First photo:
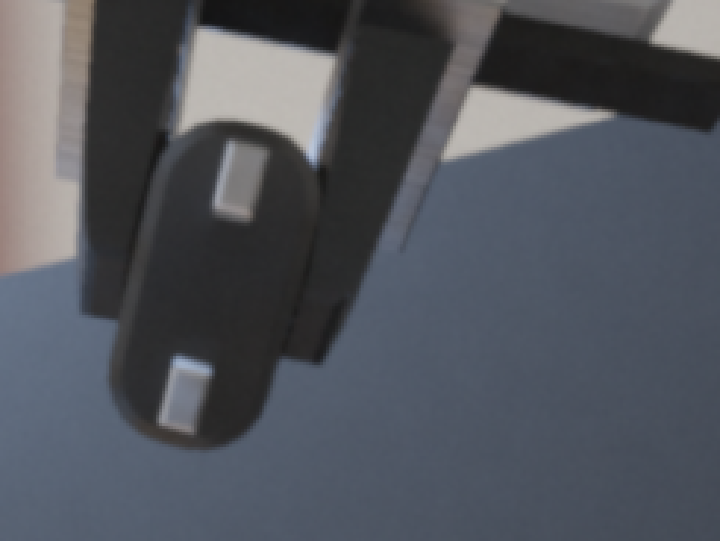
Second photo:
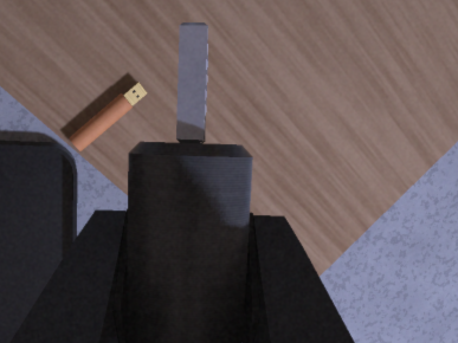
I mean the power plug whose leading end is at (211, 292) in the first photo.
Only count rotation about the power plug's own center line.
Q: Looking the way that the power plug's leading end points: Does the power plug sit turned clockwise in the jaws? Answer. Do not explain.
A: no
